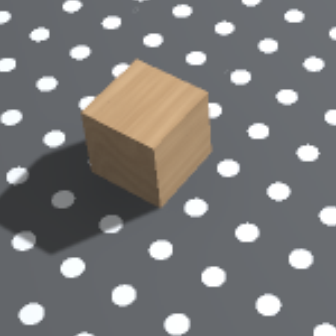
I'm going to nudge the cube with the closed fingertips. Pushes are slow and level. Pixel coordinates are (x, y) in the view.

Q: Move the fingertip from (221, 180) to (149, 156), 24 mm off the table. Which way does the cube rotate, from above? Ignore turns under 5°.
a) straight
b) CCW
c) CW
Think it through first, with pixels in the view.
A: In the view, it goes mostly left.
The center of mass is at (148, 132). Projected to the push's height, it's at (147, 125).
The push's line passes below the center of mass.
Pushing left, below the center of mass, turns it clockwise.
Answer: c
